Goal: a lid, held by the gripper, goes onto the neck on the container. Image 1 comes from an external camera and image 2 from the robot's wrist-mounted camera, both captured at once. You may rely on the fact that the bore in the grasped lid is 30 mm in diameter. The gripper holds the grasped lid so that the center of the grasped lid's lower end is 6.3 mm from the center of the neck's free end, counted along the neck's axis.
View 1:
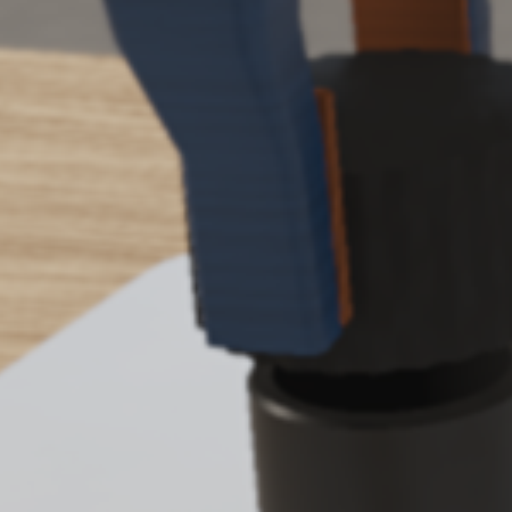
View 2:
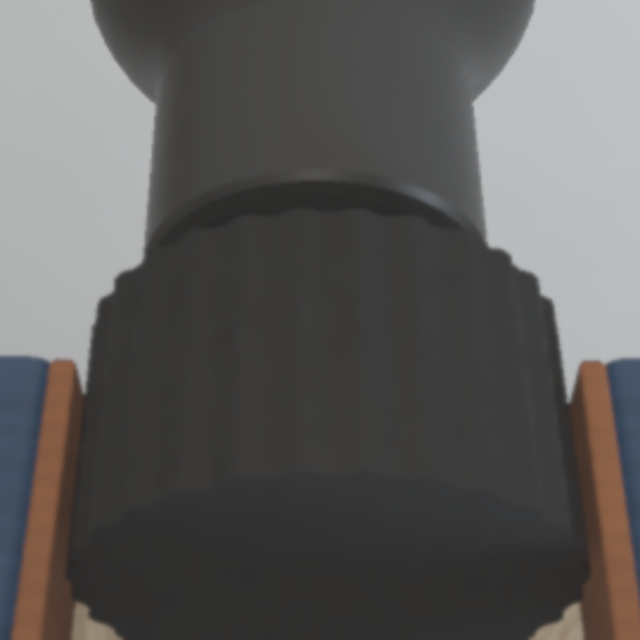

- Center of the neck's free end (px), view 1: (392, 365)
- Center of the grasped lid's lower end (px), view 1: (382, 300)
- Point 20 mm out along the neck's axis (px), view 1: (376, 165)
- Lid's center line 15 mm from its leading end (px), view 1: (369, 150)
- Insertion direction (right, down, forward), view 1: [0.08, 0.97, 0.23]
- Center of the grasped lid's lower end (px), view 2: (324, 343)
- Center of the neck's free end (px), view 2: (315, 279)
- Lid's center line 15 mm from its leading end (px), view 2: (327, 529)
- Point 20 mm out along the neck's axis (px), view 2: (318, 517)
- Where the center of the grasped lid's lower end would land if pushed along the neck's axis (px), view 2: (323, 274)
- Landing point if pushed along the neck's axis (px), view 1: (386, 362)
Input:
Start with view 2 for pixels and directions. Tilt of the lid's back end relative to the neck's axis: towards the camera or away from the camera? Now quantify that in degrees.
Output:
0°
